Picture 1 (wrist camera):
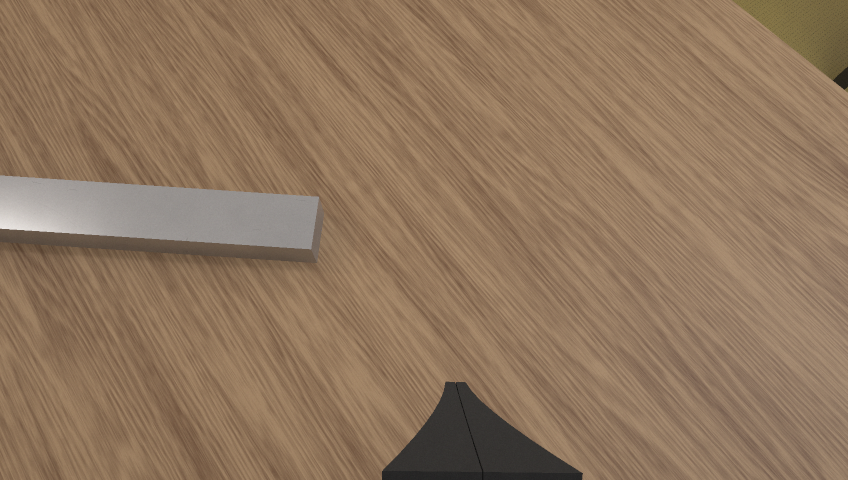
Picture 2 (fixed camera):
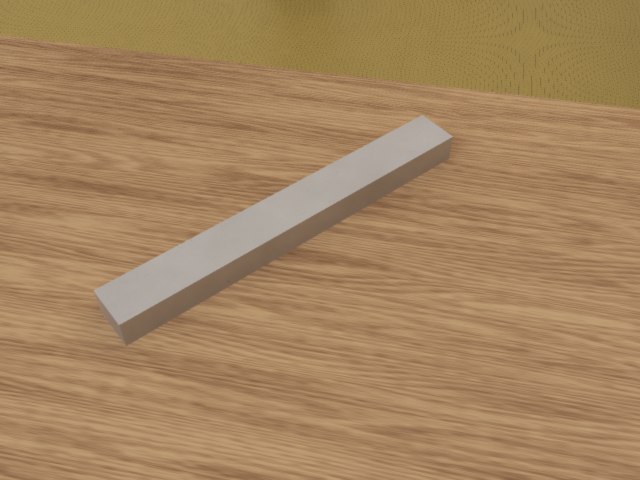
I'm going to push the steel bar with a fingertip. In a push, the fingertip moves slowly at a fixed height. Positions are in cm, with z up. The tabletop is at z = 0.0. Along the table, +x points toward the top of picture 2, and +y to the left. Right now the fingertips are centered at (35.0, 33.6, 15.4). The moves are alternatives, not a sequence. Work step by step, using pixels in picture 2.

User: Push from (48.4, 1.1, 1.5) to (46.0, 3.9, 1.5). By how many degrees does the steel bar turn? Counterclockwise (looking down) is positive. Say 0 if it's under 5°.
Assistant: Center of mass: (291, 217)
Path: (452, 114) to (415, 136)
The line of the push goes through the center of mass.
That leaves almost no lever to turn it.
Answer: 0

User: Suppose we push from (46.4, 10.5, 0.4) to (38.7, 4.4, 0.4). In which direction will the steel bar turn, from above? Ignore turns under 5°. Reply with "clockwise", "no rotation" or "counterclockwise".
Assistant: Center of mass: (291, 217)
Path: (320, 144) to (417, 224)
Looking along the push, its line passes 6.1 cm left of the center of mass.
Pushing on the left turns it clockwise.
Answer: clockwise

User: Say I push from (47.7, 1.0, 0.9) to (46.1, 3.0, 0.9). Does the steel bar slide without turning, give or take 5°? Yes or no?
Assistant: Center of mass: (291, 217)
Path: (453, 128) to (427, 142)
The line of the push goes through the center of mass.
That leaves almost no lever to turn it.
Answer: Yes

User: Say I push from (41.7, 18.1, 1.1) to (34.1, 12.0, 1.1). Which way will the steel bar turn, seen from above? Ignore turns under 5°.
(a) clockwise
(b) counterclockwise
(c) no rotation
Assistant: Center of mass: (291, 217)
Path: (203, 183) to (293, 274)
Looking along the push, its line passes 2.7 cm right of the center of mass.
Pushing on the right turns it counterclockwise.
Answer: b

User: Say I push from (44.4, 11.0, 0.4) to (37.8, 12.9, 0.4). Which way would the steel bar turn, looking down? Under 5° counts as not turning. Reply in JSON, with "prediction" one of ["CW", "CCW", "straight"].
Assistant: Center of mass: (291, 217)
Path: (312, 163) to (280, 234)
Looking along the push, its line passes 0.4 cm right of the center of mass.
That leaves almost no lever to turn it.
Answer: {"prediction": "straight"}
